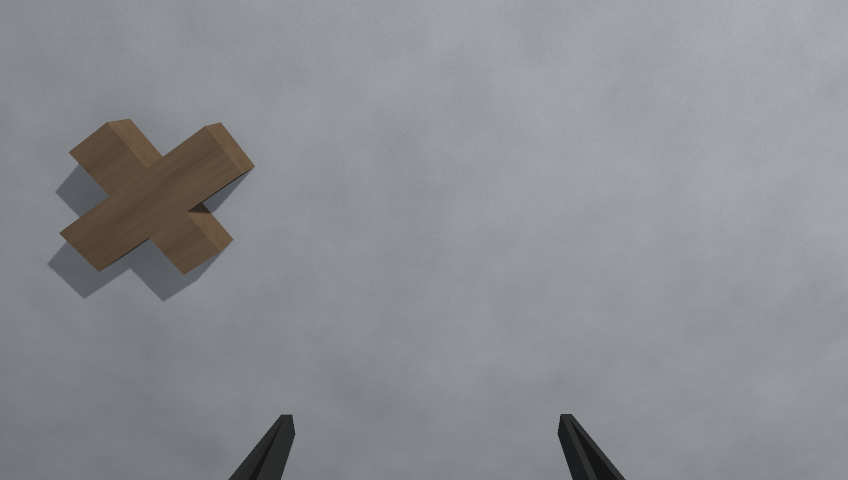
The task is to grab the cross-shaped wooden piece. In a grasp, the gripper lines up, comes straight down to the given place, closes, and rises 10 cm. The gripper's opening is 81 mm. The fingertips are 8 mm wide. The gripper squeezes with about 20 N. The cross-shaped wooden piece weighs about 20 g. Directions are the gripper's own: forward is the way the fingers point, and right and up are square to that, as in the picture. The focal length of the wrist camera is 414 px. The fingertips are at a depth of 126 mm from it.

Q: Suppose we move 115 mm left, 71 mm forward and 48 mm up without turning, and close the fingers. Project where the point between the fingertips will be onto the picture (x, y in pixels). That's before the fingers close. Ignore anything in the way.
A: [153, 205]

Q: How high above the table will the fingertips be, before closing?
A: 5 mm

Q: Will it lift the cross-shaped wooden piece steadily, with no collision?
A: Yes.

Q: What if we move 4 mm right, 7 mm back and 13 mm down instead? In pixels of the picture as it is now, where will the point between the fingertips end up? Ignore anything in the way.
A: [440, 475]

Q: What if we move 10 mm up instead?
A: [426, 397]

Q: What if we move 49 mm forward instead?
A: [425, 330]

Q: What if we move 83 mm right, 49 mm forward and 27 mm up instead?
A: [638, 271]

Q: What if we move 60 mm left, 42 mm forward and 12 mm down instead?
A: [280, 366]

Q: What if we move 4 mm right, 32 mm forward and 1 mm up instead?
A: [436, 355]
